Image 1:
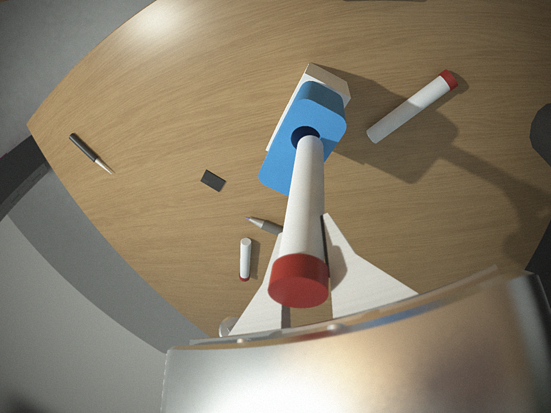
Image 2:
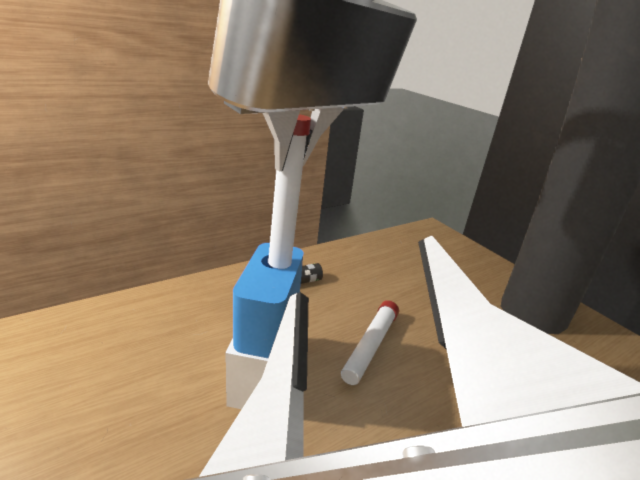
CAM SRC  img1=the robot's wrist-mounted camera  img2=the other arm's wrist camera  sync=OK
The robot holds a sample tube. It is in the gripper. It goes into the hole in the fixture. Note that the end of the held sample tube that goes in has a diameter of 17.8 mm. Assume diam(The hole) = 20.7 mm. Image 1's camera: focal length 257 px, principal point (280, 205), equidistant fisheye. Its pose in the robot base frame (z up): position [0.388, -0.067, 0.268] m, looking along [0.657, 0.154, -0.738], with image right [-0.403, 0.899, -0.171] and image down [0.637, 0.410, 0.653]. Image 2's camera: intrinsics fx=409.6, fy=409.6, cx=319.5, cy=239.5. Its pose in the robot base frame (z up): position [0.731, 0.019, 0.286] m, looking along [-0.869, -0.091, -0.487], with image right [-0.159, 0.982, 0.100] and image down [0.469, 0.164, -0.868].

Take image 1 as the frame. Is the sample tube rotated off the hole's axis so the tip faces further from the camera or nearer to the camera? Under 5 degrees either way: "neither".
neither
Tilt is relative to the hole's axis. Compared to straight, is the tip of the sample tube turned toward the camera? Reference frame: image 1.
No
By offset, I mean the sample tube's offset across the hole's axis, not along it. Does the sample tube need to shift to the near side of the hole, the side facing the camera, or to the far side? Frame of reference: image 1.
near
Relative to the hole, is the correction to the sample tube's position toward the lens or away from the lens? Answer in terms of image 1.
Toward the lens
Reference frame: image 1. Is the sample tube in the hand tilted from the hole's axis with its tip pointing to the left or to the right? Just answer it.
Left
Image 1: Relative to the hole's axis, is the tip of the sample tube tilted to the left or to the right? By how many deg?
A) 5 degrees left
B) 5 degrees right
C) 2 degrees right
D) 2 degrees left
D
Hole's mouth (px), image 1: (305, 139)
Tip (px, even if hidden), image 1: (310, 146)
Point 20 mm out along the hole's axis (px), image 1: (302, 154)
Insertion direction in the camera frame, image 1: [0.17, -0.65, 0.74]
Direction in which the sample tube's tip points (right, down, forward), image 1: [0.13, -0.63, 0.76]
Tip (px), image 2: (279, 263)
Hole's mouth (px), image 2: (274, 261)
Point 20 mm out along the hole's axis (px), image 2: (275, 239)
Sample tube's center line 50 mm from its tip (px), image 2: (285, 204)
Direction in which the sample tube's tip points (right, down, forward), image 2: [-0.13, 0.88, 0.45]
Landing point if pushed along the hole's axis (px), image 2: (279, 264)
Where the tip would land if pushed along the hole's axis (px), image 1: (310, 146)
